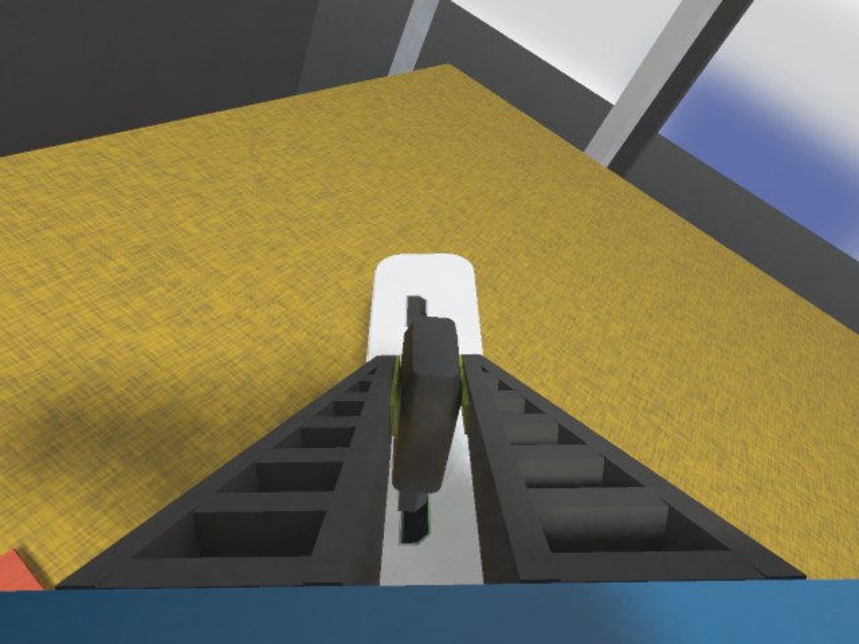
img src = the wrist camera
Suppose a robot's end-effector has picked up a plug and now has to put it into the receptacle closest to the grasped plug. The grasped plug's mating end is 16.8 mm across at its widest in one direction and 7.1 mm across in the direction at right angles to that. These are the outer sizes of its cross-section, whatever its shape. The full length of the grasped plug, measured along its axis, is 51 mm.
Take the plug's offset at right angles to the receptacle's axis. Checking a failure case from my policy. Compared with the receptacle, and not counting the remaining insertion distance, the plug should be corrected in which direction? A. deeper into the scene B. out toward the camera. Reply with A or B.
A
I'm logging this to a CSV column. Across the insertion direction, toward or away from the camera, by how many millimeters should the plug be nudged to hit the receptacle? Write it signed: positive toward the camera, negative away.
-0.8
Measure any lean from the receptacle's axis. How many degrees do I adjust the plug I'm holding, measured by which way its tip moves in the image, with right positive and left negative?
7°
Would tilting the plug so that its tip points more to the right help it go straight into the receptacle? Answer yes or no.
yes
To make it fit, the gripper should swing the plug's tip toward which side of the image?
Right
